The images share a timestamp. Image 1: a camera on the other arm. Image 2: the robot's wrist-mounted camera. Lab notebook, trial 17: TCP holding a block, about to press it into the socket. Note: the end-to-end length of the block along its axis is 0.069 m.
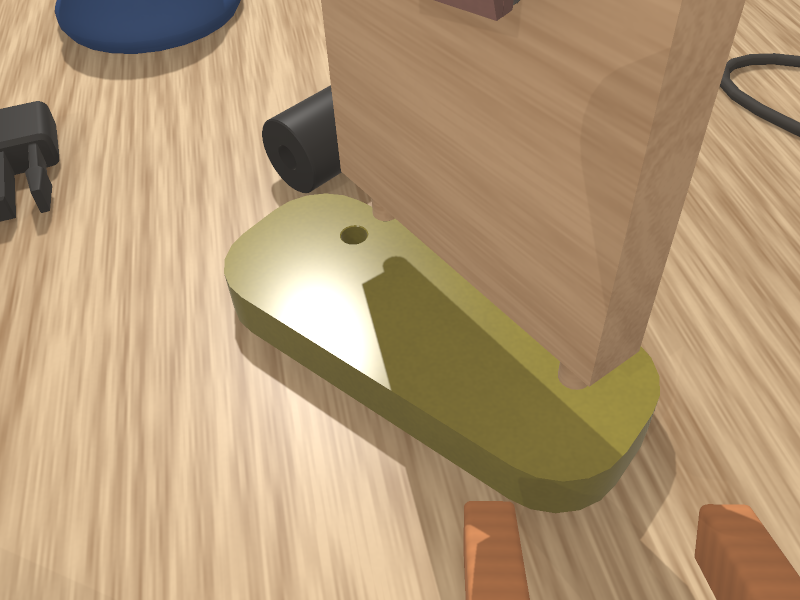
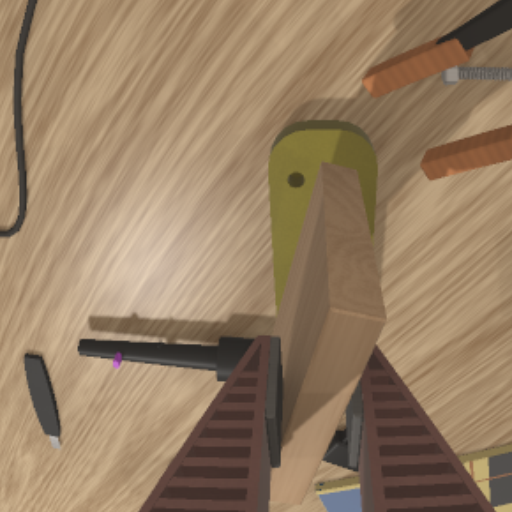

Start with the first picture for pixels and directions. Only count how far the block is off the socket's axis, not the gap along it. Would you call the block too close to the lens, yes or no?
Yes
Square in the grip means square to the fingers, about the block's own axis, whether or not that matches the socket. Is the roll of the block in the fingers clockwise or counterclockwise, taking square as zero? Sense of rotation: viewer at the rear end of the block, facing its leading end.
Clockwise
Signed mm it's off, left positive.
-2.5 mm
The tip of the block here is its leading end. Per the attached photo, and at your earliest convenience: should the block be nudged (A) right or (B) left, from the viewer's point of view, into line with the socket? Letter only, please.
B
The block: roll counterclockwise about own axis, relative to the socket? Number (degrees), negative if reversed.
-15
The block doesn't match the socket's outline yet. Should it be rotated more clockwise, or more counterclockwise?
It should be rotated more counterclockwise.
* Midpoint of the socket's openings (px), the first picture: (454, 287)
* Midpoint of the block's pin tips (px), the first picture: (470, 288)
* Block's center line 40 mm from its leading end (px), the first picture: (480, 57)
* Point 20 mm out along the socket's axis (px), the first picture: (456, 196)
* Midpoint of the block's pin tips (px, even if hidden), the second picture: (310, 242)
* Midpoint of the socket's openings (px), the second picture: (297, 247)
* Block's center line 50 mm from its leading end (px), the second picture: (311, 360)
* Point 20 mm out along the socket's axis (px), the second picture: (296, 284)
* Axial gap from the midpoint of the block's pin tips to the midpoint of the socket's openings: 6.7 mm
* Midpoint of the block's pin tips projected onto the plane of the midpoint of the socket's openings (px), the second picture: (310, 231)
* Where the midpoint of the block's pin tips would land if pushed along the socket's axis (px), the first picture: (469, 316)
